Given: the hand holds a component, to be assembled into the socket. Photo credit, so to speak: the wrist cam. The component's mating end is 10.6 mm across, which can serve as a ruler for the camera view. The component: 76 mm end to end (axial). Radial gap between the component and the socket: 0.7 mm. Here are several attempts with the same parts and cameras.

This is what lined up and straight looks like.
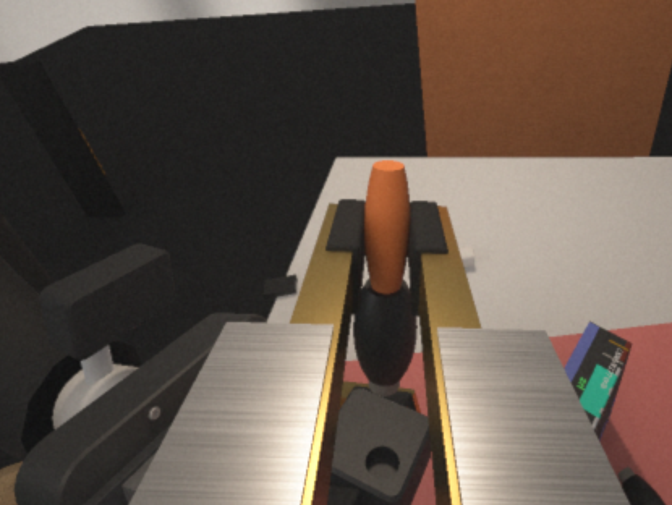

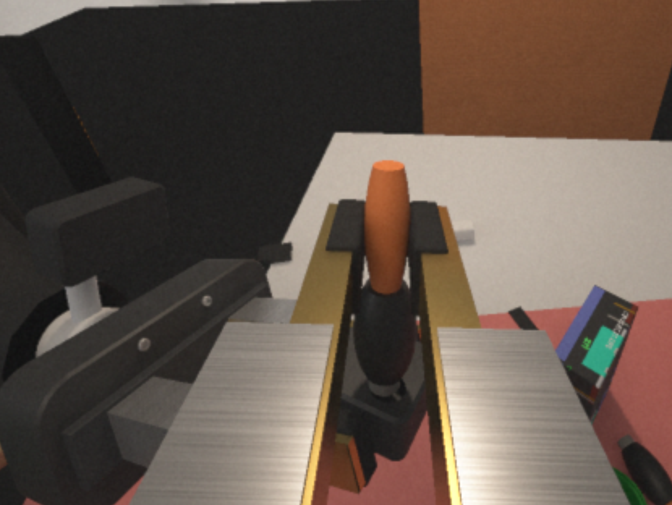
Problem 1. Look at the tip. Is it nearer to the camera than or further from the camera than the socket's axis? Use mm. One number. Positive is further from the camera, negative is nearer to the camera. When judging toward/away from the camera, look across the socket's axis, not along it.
0.9
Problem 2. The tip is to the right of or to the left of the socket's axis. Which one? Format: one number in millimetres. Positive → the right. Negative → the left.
-1.3
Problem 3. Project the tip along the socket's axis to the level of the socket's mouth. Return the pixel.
(383, 384)

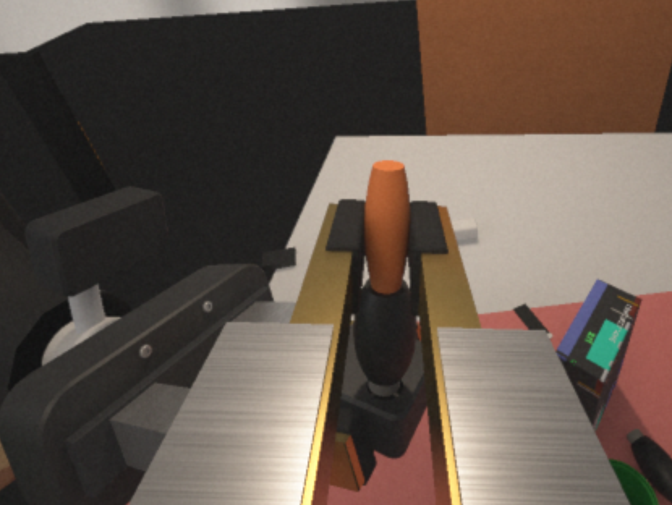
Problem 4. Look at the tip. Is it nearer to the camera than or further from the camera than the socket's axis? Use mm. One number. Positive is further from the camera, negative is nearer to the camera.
0.4
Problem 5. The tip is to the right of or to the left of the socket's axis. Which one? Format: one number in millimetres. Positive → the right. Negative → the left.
-0.3
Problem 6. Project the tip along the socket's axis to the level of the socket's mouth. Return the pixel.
(384, 384)

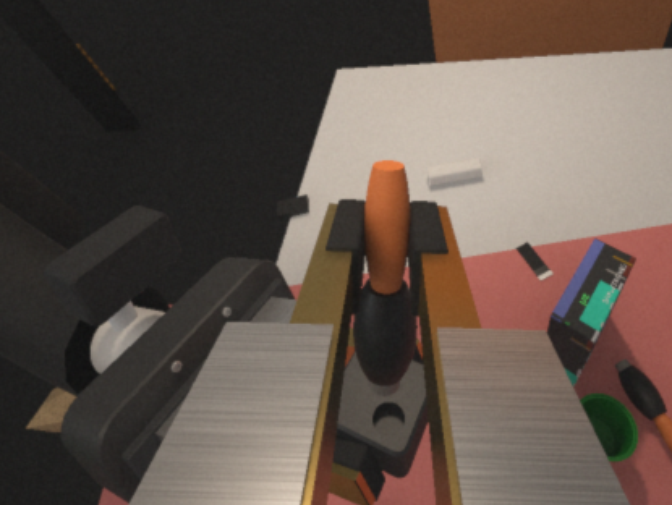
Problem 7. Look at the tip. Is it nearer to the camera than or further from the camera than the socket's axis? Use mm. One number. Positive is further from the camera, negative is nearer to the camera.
-4.1
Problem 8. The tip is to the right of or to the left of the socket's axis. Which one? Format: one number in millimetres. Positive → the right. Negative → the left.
-0.5
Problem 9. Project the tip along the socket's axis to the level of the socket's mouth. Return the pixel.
(388, 430)

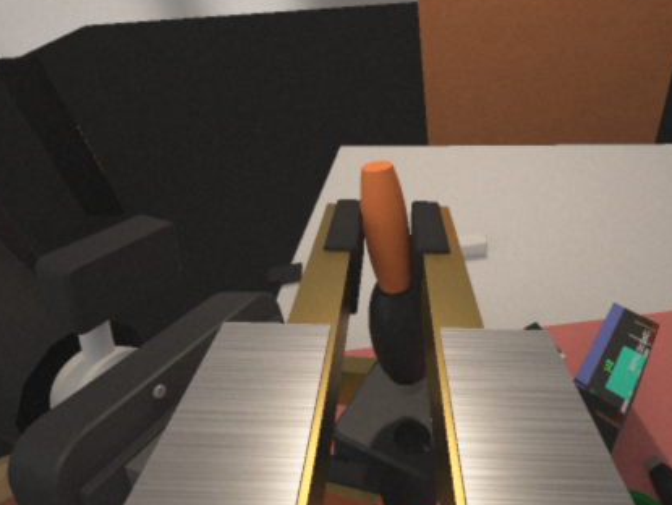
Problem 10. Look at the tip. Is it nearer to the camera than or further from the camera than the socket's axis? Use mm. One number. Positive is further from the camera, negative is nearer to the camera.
8.6
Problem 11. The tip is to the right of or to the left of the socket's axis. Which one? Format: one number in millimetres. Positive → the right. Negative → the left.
-1.8
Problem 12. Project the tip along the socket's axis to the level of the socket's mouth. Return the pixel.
(408, 413)
